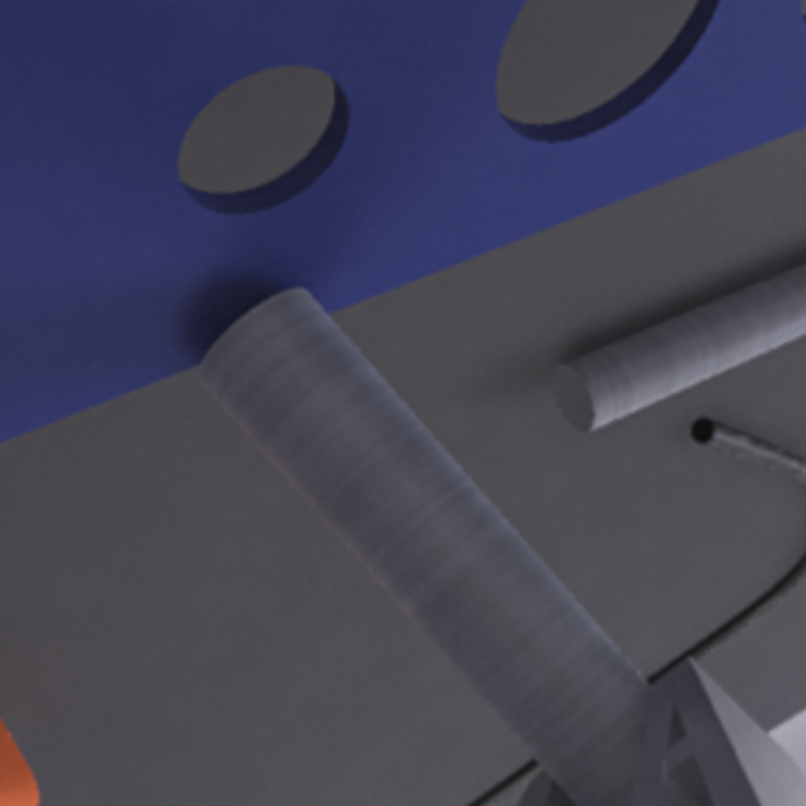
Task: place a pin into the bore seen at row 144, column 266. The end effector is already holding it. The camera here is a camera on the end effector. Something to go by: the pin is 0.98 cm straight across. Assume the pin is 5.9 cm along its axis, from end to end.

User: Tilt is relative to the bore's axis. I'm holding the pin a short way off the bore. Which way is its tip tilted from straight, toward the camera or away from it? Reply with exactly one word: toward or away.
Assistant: toward
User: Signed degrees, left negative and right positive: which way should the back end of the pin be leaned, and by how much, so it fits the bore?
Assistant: -7.0°
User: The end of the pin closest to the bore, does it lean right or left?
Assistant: It leans left.
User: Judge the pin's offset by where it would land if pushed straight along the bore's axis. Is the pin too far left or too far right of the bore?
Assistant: left
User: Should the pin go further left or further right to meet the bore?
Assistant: right
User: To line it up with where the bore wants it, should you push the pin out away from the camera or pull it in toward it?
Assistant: Pull in
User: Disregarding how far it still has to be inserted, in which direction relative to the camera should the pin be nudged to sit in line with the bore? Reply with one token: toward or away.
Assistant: toward
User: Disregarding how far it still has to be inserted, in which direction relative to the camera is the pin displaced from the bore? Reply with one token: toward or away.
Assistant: away
